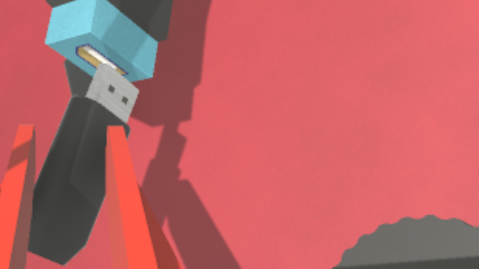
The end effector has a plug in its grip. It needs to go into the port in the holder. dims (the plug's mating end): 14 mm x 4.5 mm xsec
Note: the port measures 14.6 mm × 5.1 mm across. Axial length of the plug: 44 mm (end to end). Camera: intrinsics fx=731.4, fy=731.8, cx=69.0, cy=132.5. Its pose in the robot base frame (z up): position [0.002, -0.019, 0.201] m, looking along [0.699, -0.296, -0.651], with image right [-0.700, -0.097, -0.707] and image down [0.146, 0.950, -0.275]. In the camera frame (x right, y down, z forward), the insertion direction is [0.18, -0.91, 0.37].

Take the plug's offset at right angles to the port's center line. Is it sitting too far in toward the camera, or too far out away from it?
Too far in toward the camera

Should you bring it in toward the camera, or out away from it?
Out away from it

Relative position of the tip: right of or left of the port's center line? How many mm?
Right, 4.6 mm

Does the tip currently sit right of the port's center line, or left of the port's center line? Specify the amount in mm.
Right, 4.6 mm

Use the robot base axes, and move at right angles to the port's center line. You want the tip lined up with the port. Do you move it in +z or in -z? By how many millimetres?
-z, 1.3 mm

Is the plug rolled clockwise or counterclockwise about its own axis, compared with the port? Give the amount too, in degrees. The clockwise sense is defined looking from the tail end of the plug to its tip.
Clockwise, 9 degrees

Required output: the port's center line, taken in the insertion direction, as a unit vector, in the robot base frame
[0.00, -0.99, -0.12]

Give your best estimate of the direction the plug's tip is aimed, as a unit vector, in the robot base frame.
[-0.28, -0.95, -0.12]

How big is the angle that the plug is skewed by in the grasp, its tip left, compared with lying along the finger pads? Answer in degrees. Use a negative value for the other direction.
-21

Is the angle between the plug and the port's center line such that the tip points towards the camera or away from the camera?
Towards

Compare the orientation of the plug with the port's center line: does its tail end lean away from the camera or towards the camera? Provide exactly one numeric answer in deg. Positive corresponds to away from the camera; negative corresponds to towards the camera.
11
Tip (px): x=117, y=75
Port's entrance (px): x=99, y=61
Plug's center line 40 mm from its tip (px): x=50, y=242
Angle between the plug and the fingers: 62 degrees
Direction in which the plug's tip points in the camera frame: [0.37, -0.91, 0.17]
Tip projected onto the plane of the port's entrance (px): x=121, y=51
